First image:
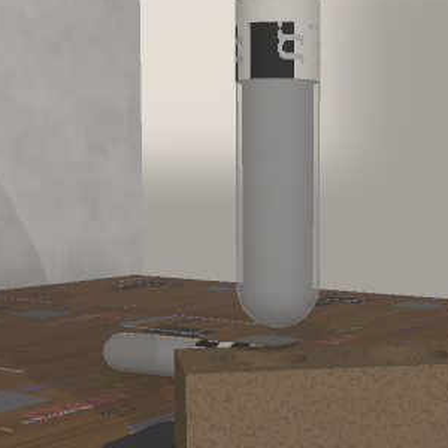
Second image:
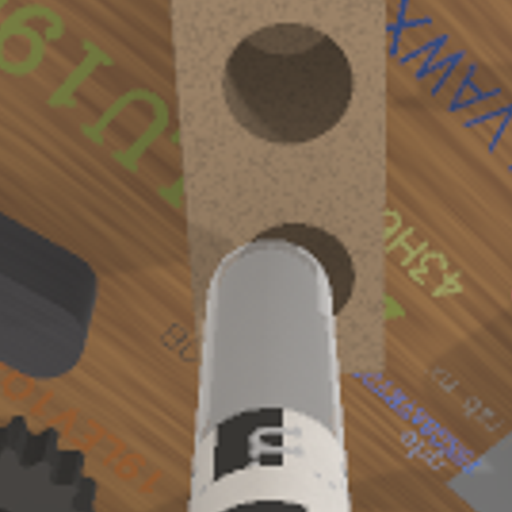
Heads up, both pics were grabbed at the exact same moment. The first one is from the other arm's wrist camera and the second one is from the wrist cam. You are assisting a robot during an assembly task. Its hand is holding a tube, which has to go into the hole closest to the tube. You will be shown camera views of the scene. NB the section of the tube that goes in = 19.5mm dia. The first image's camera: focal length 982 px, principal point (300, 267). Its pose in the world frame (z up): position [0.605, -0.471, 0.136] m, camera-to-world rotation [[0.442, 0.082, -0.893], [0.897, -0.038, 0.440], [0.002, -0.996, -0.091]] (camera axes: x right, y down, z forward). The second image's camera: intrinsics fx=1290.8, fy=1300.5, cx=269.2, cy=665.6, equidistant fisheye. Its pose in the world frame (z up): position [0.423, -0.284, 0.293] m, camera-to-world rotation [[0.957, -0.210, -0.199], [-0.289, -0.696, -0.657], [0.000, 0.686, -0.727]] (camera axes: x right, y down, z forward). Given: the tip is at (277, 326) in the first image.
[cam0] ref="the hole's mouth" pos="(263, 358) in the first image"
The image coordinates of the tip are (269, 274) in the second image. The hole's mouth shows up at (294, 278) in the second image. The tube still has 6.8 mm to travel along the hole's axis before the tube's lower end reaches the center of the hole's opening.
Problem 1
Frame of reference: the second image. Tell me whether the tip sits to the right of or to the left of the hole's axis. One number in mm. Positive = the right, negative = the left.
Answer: -4.1
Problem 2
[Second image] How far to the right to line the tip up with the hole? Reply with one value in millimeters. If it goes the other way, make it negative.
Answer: 4.1
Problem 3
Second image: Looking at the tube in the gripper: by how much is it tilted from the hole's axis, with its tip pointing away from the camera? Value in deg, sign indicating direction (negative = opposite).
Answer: 0.0
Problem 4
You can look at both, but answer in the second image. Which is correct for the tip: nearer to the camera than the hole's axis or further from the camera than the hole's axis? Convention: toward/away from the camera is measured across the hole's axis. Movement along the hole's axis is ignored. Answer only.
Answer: Nearer
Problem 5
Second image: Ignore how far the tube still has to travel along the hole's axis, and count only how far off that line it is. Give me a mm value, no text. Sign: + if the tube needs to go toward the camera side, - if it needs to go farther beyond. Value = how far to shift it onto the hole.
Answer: -4.1
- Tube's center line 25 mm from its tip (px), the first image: (277, 220)
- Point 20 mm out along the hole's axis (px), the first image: (263, 272)
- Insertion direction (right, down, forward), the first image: [0.00, 1.00, 0.09]
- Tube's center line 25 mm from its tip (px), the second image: (269, 349)
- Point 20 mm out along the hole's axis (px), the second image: (296, 334)
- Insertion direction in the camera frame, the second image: [0.00, -0.69, 0.73]
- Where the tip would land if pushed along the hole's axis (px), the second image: (269, 256)
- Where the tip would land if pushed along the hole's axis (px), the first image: (277, 354)
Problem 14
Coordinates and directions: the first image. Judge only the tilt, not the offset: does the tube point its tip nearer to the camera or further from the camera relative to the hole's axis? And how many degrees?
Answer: 0.0 degrees
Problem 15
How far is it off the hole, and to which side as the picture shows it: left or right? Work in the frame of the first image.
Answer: 3.4 mm to the right
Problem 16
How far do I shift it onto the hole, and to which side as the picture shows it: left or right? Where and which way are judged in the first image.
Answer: 3.4 mm to the left
